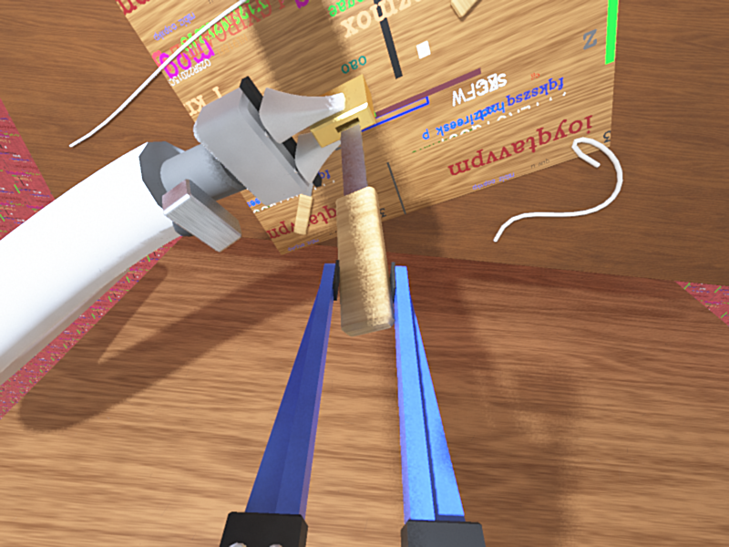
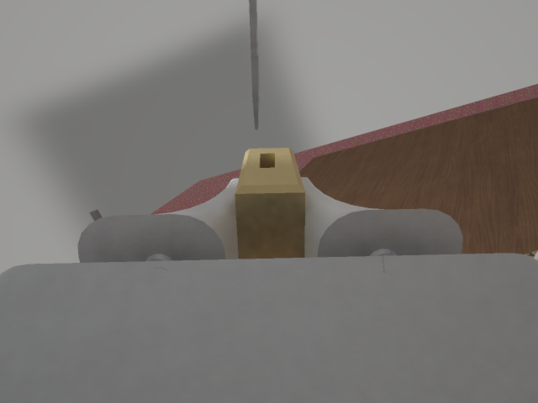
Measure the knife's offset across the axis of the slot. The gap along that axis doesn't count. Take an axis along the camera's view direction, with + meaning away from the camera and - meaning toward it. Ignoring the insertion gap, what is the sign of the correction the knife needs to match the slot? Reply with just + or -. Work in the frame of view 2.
-
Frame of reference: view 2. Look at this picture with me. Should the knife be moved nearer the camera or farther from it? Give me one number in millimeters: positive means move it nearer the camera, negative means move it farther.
+2.6 mm
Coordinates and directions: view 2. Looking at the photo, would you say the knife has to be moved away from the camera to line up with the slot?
No
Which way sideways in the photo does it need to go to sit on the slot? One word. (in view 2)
right
